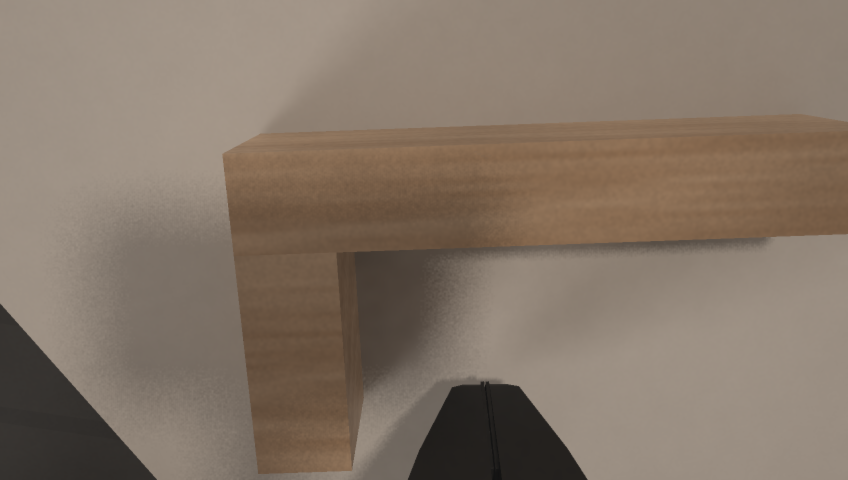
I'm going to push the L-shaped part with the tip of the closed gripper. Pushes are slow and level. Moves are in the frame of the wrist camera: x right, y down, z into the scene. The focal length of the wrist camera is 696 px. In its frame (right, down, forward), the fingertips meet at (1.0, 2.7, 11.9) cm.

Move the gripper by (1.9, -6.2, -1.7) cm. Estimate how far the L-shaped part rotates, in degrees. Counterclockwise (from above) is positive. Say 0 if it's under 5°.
26

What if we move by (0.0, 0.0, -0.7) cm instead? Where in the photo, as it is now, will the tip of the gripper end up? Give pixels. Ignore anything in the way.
(487, 407)

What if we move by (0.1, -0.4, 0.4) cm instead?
(485, 369)
